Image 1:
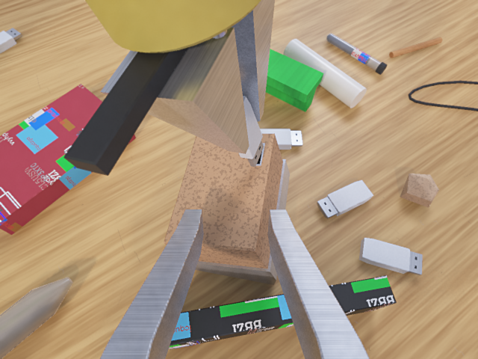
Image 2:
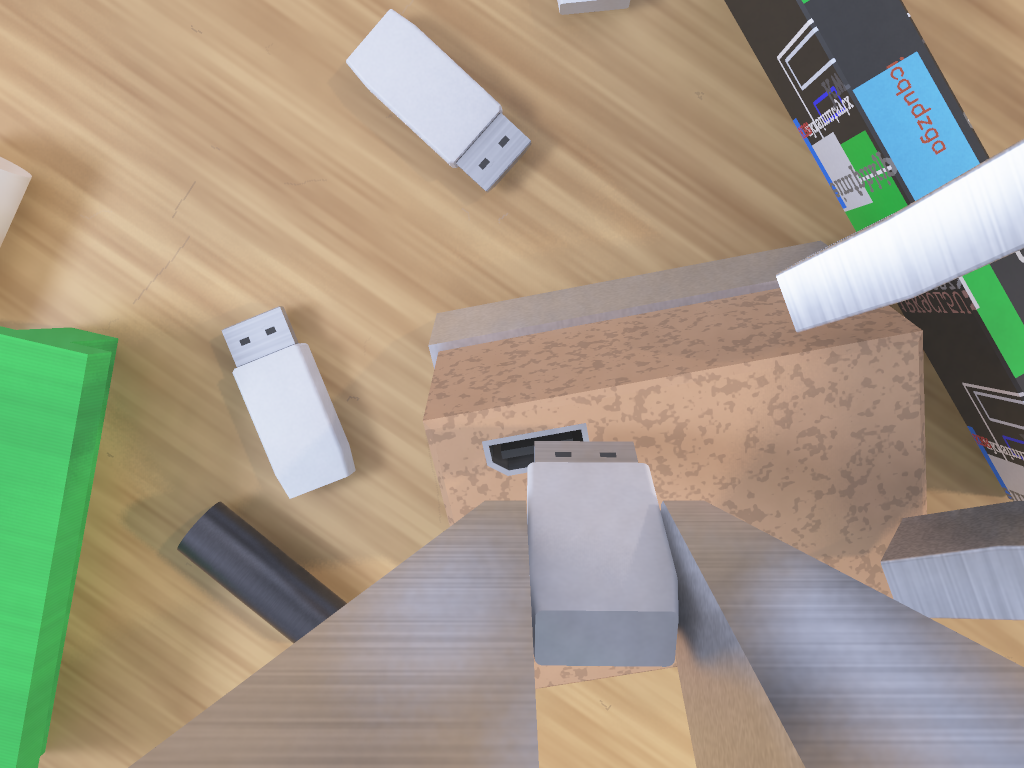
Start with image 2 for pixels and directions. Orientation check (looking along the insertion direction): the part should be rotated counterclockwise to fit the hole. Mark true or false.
True
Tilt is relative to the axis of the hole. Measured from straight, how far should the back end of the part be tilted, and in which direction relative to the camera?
2°, toward the camera
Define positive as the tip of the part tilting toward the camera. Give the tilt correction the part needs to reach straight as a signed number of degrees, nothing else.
-2
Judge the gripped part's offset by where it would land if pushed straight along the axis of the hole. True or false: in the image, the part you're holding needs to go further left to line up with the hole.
True
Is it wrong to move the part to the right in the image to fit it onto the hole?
Yes
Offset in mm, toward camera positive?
2.5 mm
